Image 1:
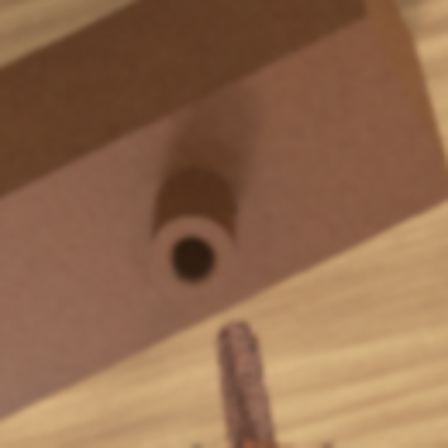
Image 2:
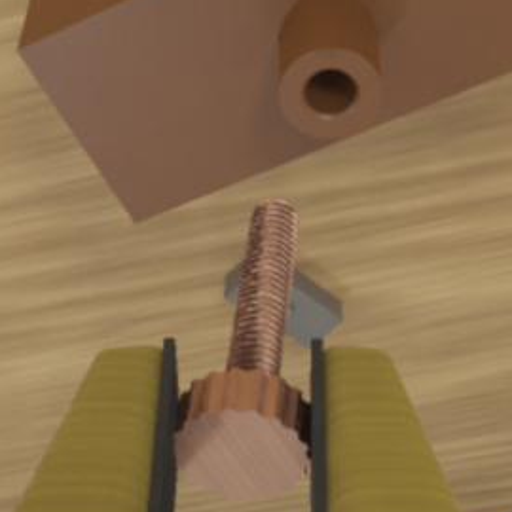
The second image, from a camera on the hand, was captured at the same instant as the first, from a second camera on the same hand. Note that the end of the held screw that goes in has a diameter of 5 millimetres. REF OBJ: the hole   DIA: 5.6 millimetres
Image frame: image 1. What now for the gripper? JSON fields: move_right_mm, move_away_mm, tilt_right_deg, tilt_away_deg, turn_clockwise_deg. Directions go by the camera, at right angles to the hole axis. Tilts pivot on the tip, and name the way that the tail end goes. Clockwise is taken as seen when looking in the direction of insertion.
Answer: {"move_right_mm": -5.6, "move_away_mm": 2.5, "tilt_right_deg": -5, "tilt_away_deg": 5, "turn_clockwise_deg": 0}
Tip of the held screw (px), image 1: (236, 341)
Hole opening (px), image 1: (192, 260)
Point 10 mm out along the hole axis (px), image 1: (189, 310)
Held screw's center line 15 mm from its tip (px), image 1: (249, 427)
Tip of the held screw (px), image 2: (275, 216)
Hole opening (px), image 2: (330, 94)
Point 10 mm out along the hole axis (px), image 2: (332, 147)
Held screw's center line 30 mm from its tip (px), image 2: (241, 447)
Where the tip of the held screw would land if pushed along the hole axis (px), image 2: (276, 112)
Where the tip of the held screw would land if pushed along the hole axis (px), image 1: (237, 242)
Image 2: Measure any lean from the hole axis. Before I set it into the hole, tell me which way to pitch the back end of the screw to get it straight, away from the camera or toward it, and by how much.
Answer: Toward the camera by 4°
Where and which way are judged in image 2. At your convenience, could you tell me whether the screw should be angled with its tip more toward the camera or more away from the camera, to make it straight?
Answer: Away
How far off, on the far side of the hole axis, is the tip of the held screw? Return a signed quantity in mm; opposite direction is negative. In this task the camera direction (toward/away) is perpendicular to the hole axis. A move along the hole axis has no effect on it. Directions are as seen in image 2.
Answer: 2
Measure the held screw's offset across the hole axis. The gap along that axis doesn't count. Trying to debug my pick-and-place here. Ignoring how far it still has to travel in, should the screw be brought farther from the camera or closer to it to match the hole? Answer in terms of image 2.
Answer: Closer
